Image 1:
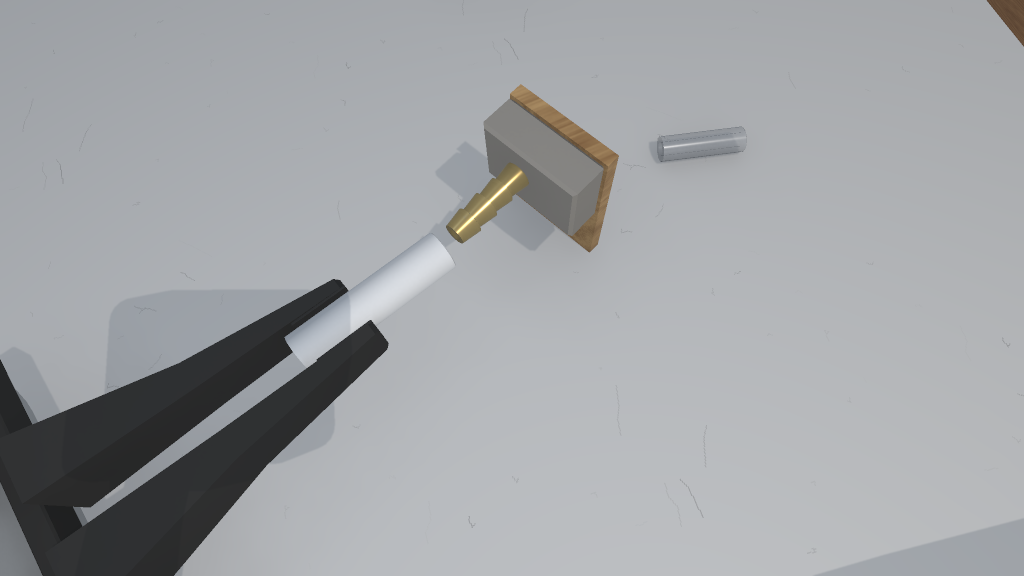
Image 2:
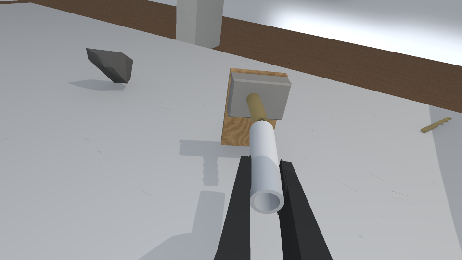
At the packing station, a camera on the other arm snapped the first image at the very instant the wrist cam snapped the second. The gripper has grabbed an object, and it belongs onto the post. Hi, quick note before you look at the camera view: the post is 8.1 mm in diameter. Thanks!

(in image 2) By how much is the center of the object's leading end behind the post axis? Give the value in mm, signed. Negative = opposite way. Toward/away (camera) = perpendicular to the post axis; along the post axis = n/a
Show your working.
Image 2: leading end at [261, 130], post at [260, 122]
Image 1: leading end at [443, 249], post at [454, 234]
Let g be the gap along the axis, d the offset away from image 2's camera, and s the offset to the right in image 2
s ≈ -1.0 mm
In image 2 it looks 4.1 mm out along the axis: 0.54 g + 0.84 d + 0.01 s = 4.1
In image 1 it looks 4.9 mm out along the axis: 0.97 g + 0.16 d - 0.18 s = 4.9
Solving: g = 4.5 mm, d = 2.0 mm
=> 2.0
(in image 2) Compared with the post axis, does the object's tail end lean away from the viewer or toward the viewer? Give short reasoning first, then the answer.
Leading end at [261, 130]
30 mm back along its center line: [264, 172]
If it were straight, that would be at [275, 173]
The difference has a component of 3.7 px toward the viewer
At about 1.96 px/mm, that's 3.7 / 1.96 = 1.9 mm
Its tail end leans asin(1.9 / 30) = 4° that way, so its leading end points away from the viewer
=> toward
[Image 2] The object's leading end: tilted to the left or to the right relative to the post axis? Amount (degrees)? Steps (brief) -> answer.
Leading end at [261, 130]
30 mm back along its center line: [264, 172]
If it were straight, that would be at [275, 173]
The difference has a component of 9.8 px to the left
At about 2.66 px/mm, that's 9.8 / 2.66 = 3.7 mm
Its tail end leans asin(3.7 / 30) = 7° that way, so its leading end points to the right
=> 7 degrees right
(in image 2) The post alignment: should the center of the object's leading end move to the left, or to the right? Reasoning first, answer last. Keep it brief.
Leading end at [261, 130], post at [260, 122]
Gap along the axis ≈ 4.6 mm
Pushed straight on, it lands at [259, 125]
Its miss has a component of 2.0 px to the left
Scale that way ≈ 2.08 px/mm
Offset = 2.0 / 2.08 = 1.0 mm
=> right
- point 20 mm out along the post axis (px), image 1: [399, 287]
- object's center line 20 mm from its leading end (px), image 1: [381, 294]
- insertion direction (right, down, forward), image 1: [0.68, -0.69, 0.25]
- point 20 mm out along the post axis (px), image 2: [269, 146]
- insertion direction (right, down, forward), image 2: [-0.06, -0.54, 0.84]
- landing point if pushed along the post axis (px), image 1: [455, 238]
